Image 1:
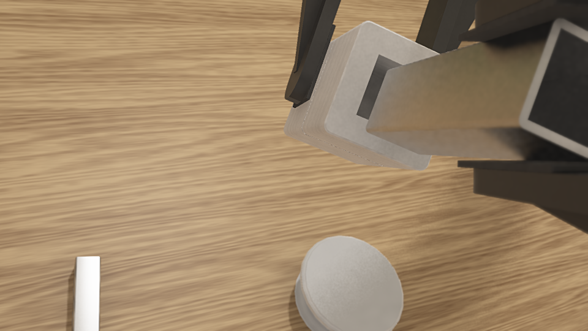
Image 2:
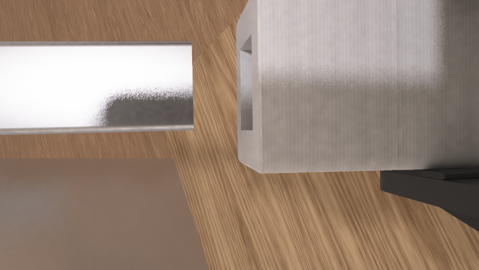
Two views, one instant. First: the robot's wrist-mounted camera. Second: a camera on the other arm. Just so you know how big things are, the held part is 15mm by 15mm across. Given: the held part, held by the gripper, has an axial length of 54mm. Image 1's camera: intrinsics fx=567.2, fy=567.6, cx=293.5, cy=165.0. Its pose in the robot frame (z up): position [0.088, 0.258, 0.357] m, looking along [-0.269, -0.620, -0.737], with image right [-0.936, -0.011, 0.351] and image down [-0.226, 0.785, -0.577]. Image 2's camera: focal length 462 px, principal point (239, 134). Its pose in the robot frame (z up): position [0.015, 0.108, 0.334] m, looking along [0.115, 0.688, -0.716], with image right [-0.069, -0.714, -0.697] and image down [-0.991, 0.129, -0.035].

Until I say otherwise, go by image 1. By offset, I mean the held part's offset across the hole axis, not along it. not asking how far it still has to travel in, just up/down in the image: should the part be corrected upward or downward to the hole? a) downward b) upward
b
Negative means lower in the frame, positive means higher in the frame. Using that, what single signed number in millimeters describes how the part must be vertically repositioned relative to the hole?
+3.8 mm
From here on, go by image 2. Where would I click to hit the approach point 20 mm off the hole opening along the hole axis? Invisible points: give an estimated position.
(129, 86)
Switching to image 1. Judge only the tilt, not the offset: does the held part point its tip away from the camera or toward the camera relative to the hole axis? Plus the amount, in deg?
0 degrees
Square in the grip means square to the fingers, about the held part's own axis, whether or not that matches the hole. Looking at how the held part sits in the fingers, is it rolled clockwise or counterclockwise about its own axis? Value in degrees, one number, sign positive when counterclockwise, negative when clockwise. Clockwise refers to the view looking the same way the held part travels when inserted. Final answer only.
-21
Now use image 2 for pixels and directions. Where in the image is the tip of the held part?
(192, 88)
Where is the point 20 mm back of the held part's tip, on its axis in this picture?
(78, 90)
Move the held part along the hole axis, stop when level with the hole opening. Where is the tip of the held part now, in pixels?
(242, 88)
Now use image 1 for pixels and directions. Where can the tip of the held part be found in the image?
(405, 112)
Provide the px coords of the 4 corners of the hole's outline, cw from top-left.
(378, 54), (434, 79), (412, 138), (356, 114)
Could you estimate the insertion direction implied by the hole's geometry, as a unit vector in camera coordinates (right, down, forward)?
[-0.23, -0.04, 0.97]
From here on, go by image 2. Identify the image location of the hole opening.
(245, 86)
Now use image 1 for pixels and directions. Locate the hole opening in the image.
(395, 96)
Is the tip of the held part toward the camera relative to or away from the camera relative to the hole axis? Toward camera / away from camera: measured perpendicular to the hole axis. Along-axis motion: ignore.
toward
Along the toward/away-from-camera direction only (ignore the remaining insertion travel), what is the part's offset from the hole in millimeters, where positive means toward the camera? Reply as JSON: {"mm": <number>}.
{"mm": 2.3}
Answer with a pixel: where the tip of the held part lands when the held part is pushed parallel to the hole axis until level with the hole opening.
(389, 114)
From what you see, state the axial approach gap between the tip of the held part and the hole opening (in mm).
9.3 mm
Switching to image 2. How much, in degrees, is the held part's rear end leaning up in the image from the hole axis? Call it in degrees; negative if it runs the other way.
-1
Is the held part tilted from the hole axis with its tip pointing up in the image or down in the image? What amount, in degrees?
up, 1 degree
